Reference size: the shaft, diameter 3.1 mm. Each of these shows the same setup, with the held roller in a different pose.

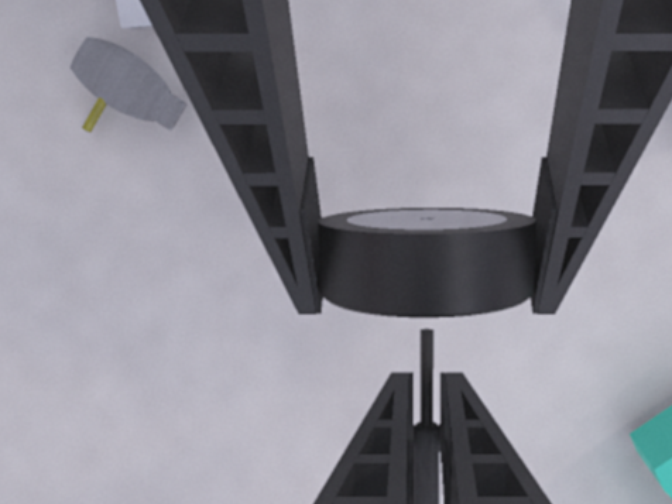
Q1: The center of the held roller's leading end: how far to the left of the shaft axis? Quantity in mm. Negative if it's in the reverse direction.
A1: 0.0
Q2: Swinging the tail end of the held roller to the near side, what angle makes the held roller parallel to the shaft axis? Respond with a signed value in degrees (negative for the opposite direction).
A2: -1.4
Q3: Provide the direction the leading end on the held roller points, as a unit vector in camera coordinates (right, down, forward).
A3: [0.01, 0.98, 0.20]

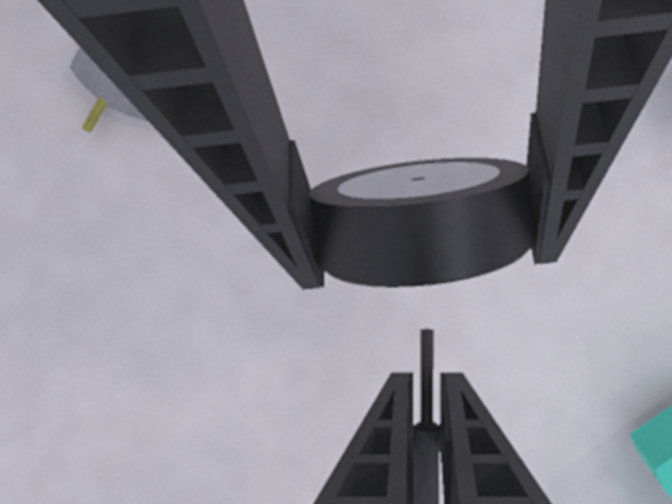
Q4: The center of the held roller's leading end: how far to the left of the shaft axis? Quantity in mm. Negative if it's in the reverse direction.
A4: 0.2
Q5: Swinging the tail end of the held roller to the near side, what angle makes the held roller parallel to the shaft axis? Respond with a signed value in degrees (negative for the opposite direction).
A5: -8.6
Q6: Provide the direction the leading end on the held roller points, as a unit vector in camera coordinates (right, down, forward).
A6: [0.11, 0.94, 0.32]

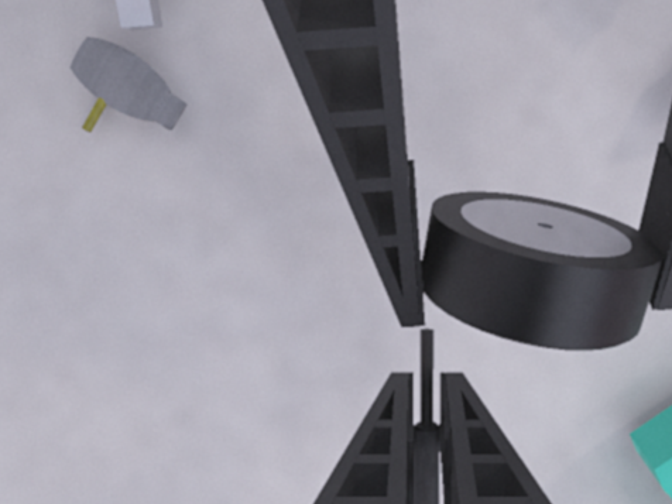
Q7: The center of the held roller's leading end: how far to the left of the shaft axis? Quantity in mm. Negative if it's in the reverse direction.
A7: -21.9
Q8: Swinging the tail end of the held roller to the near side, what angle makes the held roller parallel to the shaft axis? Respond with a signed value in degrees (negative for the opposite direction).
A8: -10.2
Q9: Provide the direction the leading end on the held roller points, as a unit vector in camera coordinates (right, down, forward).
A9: [-0.16, 0.92, 0.36]

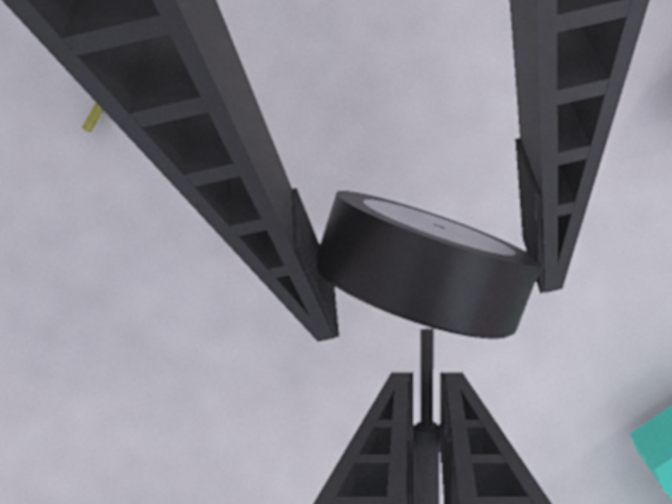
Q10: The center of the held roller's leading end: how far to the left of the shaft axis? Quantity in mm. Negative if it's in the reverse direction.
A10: 2.7
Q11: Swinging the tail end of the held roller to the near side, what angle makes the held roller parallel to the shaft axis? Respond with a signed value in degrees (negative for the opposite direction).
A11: -1.1
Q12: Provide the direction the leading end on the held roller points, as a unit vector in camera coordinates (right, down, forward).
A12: [-0.32, 0.93, 0.19]
